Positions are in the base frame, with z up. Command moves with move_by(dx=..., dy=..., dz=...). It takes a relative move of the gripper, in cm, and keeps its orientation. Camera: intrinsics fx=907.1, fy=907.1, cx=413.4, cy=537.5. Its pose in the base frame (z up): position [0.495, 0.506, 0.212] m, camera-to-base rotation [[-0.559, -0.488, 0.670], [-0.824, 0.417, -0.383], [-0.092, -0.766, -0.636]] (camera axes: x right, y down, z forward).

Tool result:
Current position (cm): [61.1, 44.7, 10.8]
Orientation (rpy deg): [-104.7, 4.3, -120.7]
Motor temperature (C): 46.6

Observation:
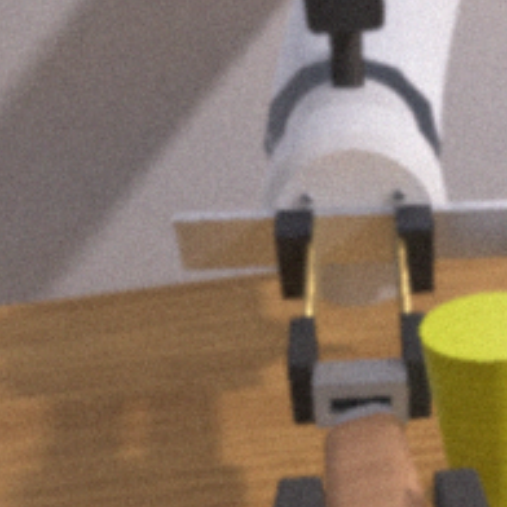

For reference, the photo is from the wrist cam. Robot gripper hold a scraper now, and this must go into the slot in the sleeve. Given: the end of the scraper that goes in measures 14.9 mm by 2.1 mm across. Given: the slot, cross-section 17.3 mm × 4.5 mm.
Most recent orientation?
[-104.7, 4.3, -120.7]

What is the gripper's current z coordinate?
10.8 cm

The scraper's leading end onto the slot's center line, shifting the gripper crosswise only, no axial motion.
move_by(dx=0.0, dy=0.1, dz=-0.2)

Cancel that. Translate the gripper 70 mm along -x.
move_by(dx=-7.0, dy=0.0, dz=0.0)
